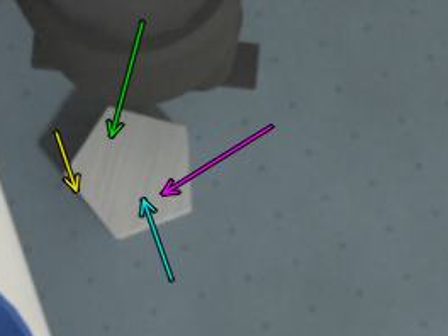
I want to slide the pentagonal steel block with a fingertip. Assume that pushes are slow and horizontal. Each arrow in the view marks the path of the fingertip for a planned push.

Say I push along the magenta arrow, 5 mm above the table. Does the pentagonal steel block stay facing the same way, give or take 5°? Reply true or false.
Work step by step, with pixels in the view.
The push goes from (271, 126) to (163, 193).
In the view, it goes mostly left.
The center of mass is at (135, 173).
The push's line passes below the center of mass.
Pushing left, below the center of mass, turns it clockwise.
Answer: false
